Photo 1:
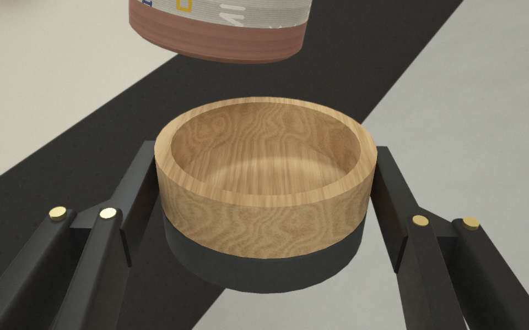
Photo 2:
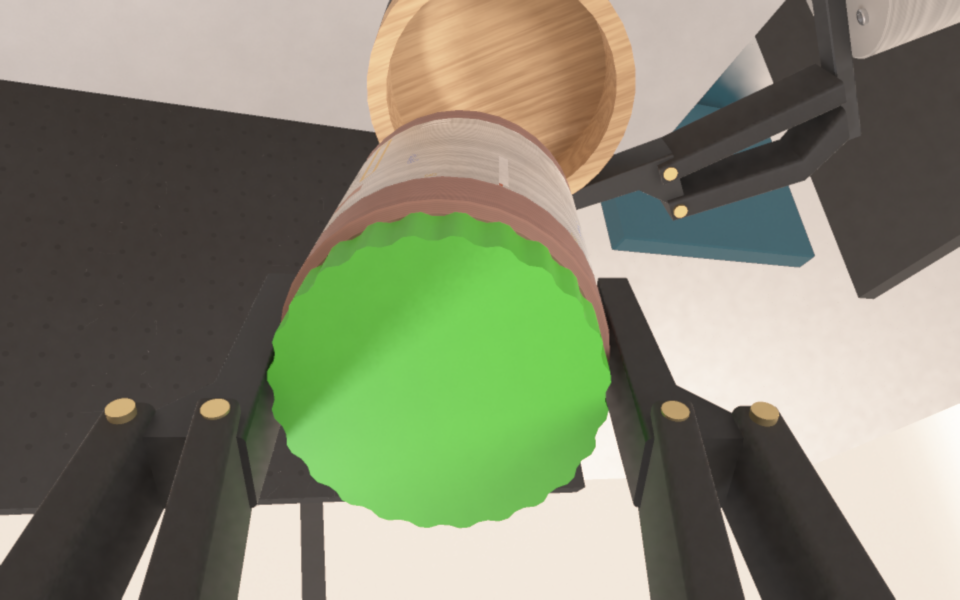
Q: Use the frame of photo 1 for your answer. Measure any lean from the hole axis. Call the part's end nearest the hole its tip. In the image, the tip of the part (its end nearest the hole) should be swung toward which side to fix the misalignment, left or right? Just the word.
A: right
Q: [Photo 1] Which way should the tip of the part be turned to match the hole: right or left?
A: Right
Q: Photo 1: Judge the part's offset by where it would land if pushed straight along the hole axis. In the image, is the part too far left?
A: Yes
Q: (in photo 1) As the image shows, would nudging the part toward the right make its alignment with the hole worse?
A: No
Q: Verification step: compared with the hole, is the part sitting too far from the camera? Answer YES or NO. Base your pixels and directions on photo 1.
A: YES
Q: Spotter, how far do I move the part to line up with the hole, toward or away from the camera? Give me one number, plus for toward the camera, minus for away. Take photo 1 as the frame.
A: +22 mm
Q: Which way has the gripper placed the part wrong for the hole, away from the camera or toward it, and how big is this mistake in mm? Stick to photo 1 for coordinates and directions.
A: Away from the camera, 22 mm.
